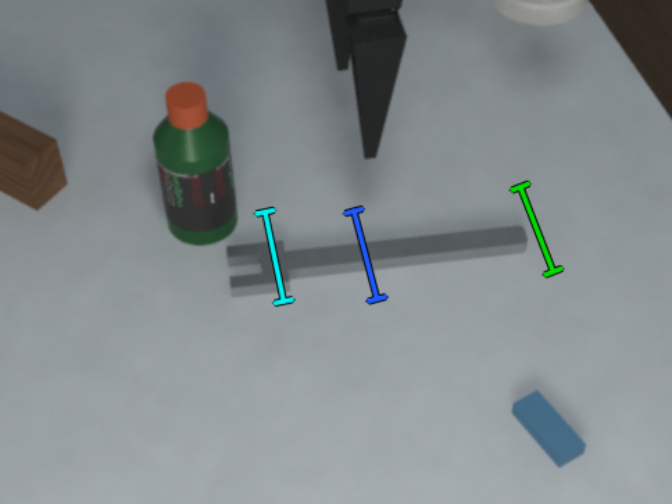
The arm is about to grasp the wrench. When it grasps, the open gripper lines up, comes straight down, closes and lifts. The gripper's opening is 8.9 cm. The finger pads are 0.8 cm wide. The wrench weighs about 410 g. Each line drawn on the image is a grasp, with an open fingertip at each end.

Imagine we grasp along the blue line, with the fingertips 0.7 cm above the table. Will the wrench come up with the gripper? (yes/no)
yes
